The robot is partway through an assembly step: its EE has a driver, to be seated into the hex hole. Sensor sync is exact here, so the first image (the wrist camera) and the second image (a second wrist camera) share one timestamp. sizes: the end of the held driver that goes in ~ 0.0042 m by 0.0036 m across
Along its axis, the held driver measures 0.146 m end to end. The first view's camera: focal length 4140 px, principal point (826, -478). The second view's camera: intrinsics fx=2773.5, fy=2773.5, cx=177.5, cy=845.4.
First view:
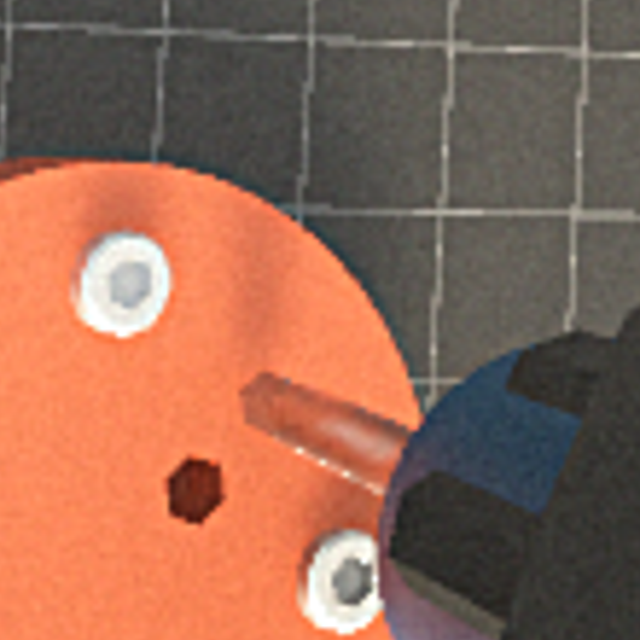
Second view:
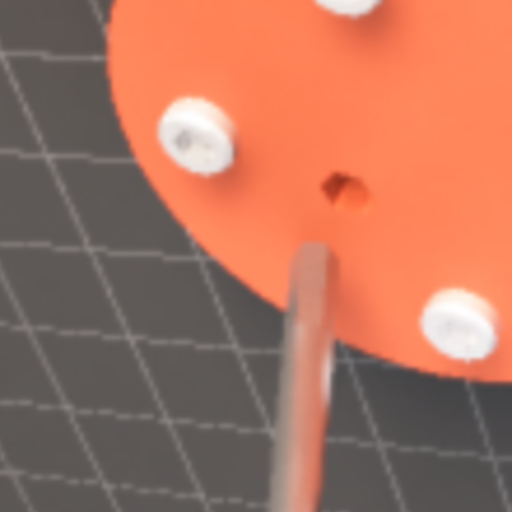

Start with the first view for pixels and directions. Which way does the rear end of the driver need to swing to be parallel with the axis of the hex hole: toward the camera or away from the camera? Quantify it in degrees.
Away, 19°

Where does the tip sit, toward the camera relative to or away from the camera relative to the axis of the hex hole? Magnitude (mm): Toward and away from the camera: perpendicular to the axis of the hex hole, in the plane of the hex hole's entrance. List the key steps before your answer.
The first view: tip at (267, 400), hex hole at (195, 489)
The second view: tip at (315, 256), hex hole at (347, 193)
Let g be the gap along the axis, d the offset away from the first view's camera, and s the offset downward in the first view
s ≈ -6.6 mm
In the first view it looks 3.3 mm out along the axis: 0.52 g + 0.85 d + 0.02 s = 3.3
In the second view it looks 5.8 mm out along the axis: 0.78 g + 0.26 d - 0.57 s = 5.8
Solving: g = 1.6 mm, d = 3.1 mm
Answer: Away, 3.1 mm

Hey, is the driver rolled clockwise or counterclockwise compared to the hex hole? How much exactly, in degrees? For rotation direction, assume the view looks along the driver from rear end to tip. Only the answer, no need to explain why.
0°

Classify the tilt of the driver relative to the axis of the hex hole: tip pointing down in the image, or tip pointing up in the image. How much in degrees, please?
Up, 4°

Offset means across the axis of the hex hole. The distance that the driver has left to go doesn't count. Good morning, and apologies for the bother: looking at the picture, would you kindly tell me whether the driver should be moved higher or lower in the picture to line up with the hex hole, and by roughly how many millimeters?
Lower, by 6.6 mm

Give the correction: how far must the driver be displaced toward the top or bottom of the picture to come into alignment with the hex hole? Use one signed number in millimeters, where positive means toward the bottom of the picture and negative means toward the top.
+6.6 mm
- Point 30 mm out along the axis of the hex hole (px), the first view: (447, 543)
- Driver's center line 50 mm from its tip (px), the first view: (455, 488)
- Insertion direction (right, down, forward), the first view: [-0.63, 0.07, 0.77]
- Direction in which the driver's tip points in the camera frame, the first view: [-0.34, 0.10, 0.94]
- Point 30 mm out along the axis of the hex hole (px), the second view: (205, 468)
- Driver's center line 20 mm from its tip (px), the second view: (301, 430)
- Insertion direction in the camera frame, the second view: [0.39, -0.81, 0.43]
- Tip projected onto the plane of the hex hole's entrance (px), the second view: (322, 242)
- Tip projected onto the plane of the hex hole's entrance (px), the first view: (254, 398)
